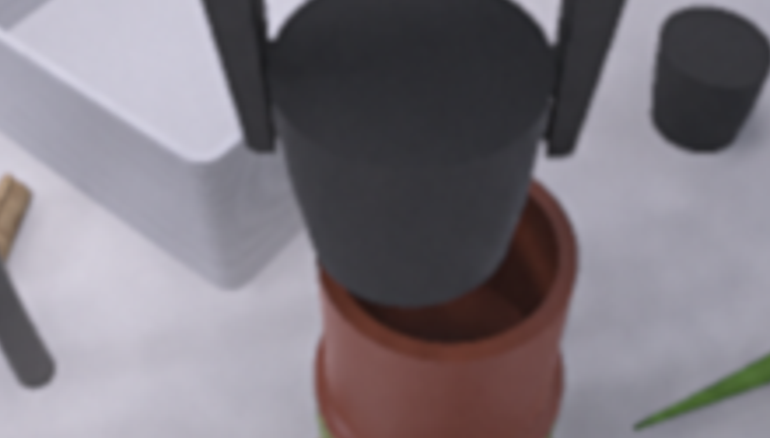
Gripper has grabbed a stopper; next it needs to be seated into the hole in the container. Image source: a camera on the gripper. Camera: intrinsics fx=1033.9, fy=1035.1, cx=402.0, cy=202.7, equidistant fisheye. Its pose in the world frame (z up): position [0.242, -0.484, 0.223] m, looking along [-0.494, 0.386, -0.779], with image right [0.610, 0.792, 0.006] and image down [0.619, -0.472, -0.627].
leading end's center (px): [409, 222]
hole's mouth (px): [448, 247]
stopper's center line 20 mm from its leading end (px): [410, 124]
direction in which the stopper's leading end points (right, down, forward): [-0.01, 0.63, 0.78]
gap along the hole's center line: 7.2 mm
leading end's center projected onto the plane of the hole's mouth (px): [408, 252]
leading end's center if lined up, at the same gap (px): [450, 217]
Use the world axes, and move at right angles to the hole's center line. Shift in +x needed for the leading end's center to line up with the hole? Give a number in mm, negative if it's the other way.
2.9
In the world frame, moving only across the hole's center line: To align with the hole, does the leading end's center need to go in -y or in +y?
+y
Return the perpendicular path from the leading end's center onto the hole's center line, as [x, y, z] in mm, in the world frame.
[2.9, 5.1, 0.0]
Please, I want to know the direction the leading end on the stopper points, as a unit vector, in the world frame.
[0.00, 0.00, -1.00]
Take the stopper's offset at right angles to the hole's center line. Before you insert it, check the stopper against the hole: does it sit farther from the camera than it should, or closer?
Closer
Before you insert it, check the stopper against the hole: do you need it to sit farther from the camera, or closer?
Farther
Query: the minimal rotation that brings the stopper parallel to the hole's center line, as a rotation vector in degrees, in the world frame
[0, 0, 0]
